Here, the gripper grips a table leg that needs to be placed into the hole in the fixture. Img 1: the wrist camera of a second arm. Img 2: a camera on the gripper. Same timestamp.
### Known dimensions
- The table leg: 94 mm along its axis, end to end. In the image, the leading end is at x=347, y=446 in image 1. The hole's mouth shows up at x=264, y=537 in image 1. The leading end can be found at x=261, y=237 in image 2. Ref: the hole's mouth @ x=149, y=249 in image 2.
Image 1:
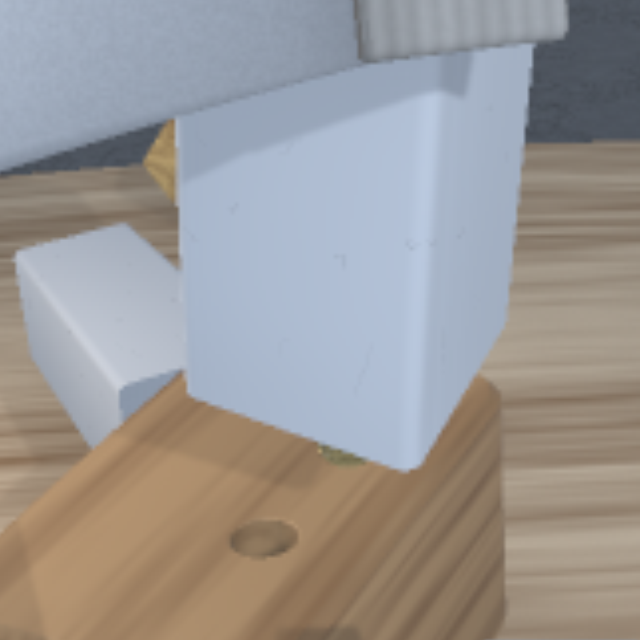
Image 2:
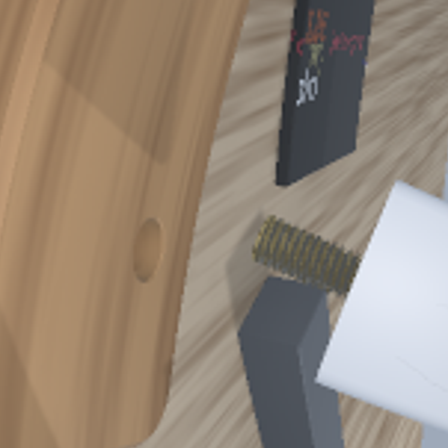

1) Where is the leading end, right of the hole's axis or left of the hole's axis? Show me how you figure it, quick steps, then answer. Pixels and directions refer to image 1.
Leading end at x=347, y=446, hole at x=264, y=537
Gap along the axis ≈ 13.0 mm
Pushed straight in, it lands at x=355, y=531
Its miss has a component of 90.8 px right
Scale that way ≈ 7.59 px/mm
Offset = 90.8 / 7.59 = 12.0 mm
Answer: right
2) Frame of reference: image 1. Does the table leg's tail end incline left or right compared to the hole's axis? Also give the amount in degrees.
right, 3°
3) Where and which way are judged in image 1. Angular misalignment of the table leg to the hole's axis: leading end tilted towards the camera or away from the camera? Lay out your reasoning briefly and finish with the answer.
If it were straight, the table leg would be seen about 60° from end-on
It's seen about 43° from end-on
Its tail end leans 60 - 43 = 17° towards the camera, so its leading end points away from the camera
Answer: away
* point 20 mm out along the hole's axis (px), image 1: x=248, y=403
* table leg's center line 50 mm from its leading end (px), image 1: x=357, y=117
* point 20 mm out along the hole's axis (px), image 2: x=274, y=275
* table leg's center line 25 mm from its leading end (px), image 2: x=412, y=302
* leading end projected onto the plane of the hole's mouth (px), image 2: x=186, y=222
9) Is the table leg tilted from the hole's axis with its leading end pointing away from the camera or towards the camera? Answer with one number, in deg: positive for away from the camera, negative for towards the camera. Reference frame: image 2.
-11
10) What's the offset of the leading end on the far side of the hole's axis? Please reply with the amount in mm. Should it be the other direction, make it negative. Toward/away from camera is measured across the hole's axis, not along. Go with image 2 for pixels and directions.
10.9
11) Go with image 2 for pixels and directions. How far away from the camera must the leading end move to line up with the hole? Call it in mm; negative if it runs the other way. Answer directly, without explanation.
-10.9
